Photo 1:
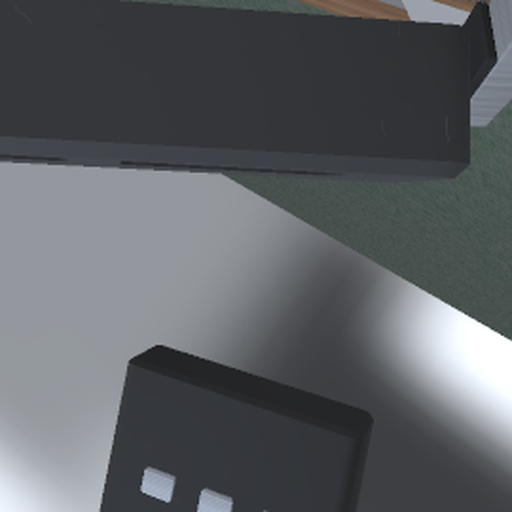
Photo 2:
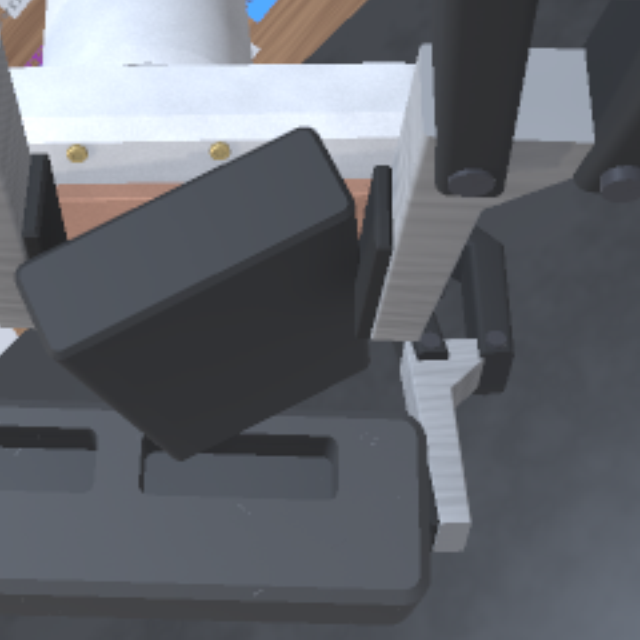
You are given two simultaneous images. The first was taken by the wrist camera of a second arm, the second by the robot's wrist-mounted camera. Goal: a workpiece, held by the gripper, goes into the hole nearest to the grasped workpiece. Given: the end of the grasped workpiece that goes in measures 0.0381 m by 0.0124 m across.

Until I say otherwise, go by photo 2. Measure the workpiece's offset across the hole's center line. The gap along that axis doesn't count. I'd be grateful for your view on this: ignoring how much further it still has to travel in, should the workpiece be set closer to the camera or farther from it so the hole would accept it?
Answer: closer
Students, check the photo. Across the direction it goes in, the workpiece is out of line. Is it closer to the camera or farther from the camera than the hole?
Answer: Farther
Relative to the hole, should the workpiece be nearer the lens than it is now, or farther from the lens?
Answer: Nearer
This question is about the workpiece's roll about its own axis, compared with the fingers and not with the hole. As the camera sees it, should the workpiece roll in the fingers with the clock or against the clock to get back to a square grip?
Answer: with the clock
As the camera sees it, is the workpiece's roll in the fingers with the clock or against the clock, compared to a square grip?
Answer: against the clock
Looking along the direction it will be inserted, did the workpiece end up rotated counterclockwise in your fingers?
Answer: Yes
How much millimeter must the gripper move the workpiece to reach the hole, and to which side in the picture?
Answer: 3 mm to the left
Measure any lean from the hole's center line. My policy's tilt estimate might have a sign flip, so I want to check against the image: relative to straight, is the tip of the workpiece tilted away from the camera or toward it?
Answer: The tip is tilted away from the camera.
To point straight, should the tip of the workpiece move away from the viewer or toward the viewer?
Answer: toward
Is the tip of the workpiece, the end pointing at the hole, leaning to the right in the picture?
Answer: Yes
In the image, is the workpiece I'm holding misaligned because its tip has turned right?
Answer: Yes
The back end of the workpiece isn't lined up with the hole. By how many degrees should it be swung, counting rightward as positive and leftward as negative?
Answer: +7°
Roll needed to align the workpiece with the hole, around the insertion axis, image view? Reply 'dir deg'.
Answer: cw 27
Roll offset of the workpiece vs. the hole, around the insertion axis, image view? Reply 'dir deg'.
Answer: ccw 27
